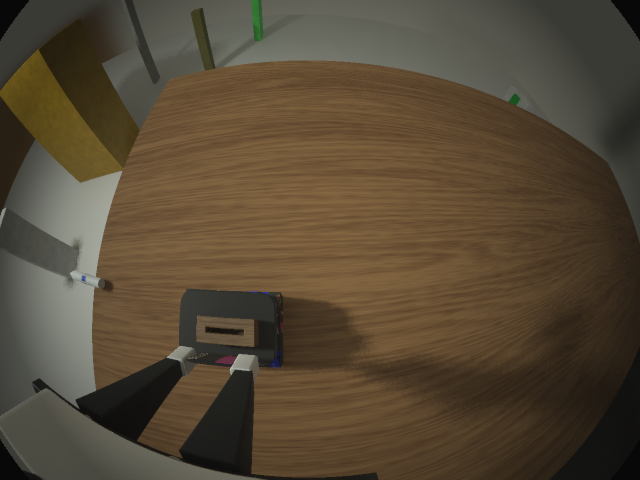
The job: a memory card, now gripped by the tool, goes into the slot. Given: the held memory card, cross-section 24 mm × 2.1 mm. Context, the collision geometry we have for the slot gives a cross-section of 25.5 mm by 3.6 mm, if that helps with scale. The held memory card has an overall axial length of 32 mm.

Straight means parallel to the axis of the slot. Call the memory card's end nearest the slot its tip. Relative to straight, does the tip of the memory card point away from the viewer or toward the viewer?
away

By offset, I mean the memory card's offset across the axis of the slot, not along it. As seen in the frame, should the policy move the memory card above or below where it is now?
Above

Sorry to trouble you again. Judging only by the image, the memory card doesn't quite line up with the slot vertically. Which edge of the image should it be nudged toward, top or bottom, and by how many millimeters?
Top, 15.0 mm

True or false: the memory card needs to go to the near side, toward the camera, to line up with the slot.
True

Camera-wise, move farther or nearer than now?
Nearer

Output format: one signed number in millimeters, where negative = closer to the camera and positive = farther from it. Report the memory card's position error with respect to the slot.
4.0
